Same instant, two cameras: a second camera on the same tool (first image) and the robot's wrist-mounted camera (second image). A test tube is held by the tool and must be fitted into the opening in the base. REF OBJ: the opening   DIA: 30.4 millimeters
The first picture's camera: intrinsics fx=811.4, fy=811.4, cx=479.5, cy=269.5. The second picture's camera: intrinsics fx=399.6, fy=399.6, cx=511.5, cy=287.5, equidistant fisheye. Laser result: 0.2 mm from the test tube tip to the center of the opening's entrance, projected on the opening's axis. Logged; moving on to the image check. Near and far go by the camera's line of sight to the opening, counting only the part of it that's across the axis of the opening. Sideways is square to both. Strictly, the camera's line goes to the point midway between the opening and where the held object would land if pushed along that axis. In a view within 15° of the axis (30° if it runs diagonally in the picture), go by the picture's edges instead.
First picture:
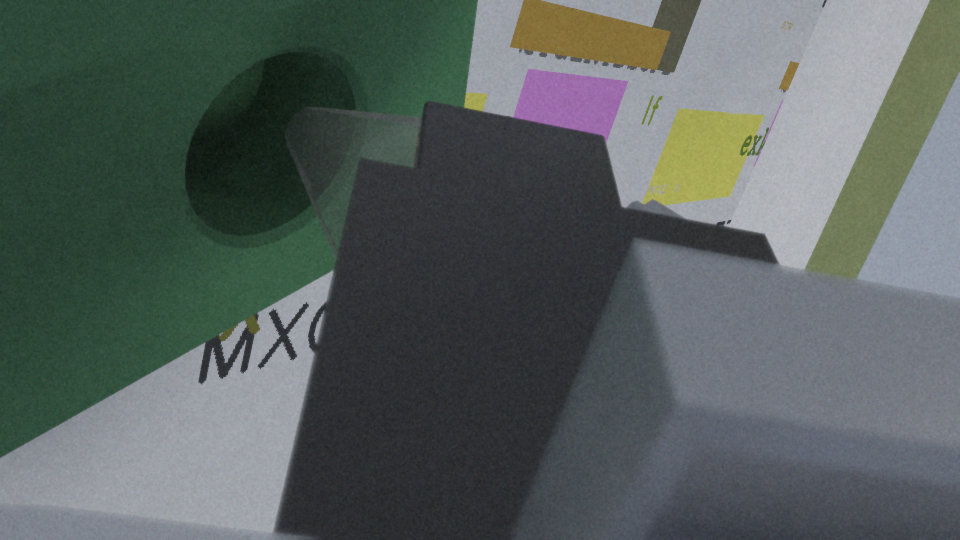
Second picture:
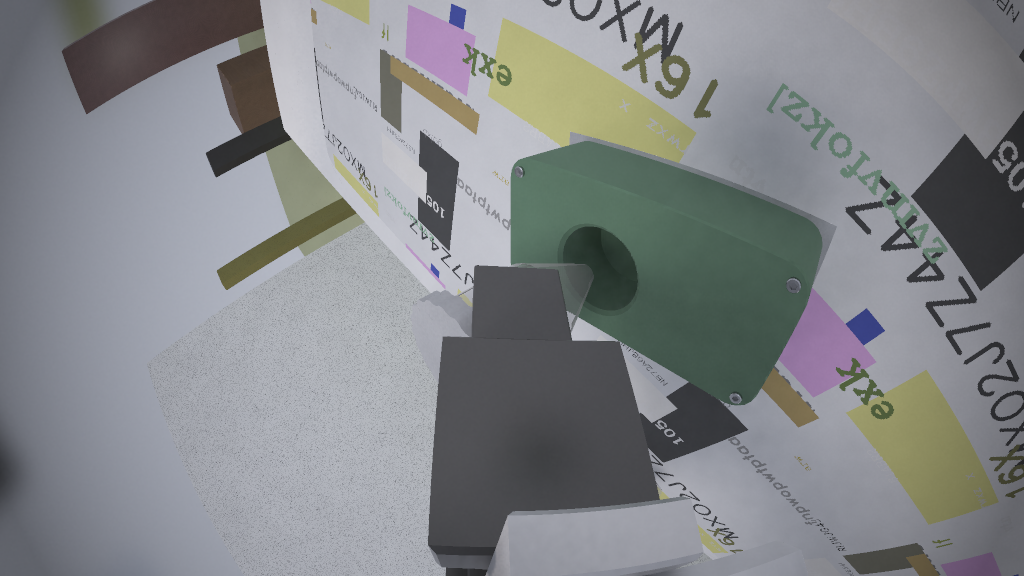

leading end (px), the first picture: [304, 128]
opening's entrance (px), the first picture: [282, 152]
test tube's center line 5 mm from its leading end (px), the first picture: [326, 144]
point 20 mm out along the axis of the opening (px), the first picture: [372, 222]
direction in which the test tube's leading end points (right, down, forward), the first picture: [-0.72, -0.54, 0.43]
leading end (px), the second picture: [585, 273]
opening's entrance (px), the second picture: [595, 271]
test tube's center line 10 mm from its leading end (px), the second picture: [566, 285]
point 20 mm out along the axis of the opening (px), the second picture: [557, 297]
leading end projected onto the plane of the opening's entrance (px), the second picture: [585, 273]
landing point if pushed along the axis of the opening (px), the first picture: [304, 128]
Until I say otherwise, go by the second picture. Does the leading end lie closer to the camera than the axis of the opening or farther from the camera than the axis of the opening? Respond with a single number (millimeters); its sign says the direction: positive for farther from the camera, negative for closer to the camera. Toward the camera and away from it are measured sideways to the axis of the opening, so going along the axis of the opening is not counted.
5
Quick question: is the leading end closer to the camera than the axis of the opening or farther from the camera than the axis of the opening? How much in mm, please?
farther, 5 mm
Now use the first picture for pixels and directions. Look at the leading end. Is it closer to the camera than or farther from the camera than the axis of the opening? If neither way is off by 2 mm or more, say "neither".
neither
